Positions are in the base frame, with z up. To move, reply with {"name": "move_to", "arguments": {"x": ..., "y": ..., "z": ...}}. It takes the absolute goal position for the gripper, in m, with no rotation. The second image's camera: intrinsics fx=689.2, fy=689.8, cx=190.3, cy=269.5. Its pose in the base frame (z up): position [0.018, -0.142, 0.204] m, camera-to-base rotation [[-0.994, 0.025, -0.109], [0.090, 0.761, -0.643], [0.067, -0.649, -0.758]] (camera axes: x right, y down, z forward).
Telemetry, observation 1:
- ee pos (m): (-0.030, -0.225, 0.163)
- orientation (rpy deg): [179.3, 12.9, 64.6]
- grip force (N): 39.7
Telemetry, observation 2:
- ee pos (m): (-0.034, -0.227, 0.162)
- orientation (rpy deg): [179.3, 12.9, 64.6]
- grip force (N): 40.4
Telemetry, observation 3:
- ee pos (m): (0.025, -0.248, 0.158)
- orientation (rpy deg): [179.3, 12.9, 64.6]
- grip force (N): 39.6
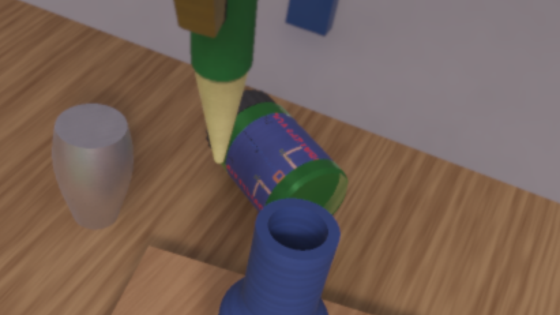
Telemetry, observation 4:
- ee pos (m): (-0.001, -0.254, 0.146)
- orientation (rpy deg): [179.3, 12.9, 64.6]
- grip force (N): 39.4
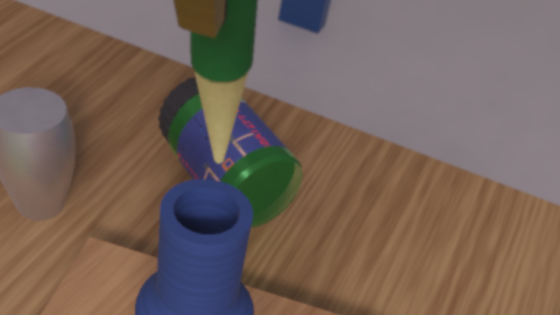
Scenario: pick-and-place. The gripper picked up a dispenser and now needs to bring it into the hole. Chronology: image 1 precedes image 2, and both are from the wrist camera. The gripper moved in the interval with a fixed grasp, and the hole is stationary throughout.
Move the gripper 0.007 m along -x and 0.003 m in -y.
{"name": "move_to", "arguments": {"x": -0.008, "y": -0.257, "z": 0.146}}
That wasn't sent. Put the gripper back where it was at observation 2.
{"name": "move_to", "arguments": {"x": -0.034, "y": -0.227, "z": 0.162}}
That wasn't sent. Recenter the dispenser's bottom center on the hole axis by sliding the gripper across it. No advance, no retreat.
{"name": "move_to", "arguments": {"x": 0.000, "y": -0.255, "z": 0.146}}
